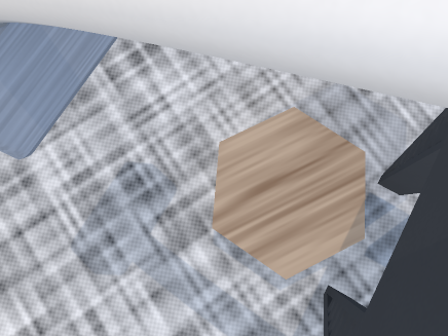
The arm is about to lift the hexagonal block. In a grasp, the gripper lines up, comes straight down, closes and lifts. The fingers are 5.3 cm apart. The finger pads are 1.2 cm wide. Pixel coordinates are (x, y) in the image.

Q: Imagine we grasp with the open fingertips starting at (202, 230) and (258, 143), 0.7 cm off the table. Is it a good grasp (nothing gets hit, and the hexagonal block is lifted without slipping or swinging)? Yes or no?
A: No
